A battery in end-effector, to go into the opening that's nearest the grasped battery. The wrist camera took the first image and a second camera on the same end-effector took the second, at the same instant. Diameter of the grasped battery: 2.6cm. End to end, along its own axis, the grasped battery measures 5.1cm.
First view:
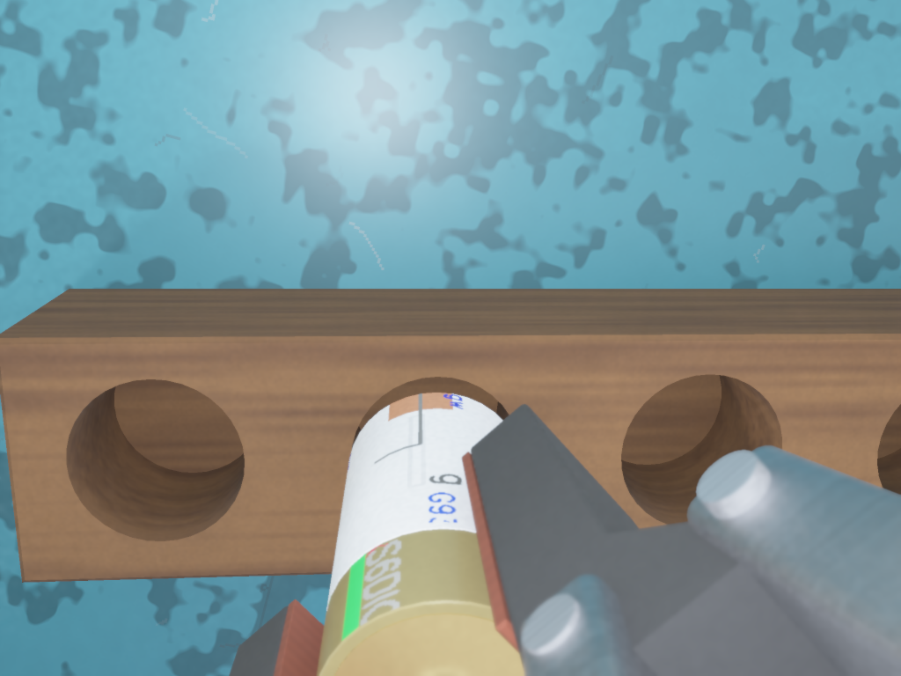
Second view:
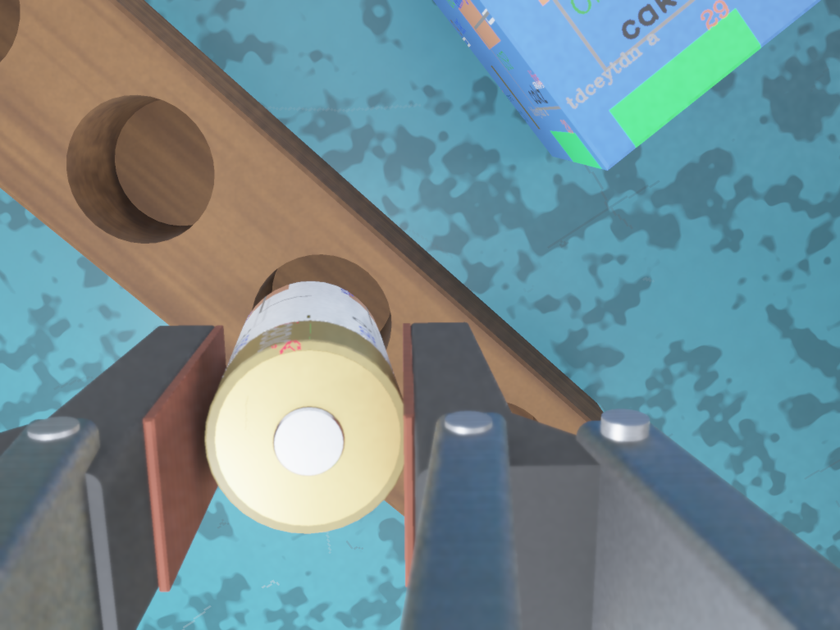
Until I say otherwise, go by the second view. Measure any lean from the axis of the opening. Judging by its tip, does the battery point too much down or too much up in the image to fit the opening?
down

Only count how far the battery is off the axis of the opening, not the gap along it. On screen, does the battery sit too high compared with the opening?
No

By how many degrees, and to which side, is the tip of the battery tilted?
6° to the left

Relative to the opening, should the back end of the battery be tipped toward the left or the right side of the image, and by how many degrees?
Toward the left side, 6 degrees

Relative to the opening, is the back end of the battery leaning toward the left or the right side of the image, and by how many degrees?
Toward the right side, 6 degrees

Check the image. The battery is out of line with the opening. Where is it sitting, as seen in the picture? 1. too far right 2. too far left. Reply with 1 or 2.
2

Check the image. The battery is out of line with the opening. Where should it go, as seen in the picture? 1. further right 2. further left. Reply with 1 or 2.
1
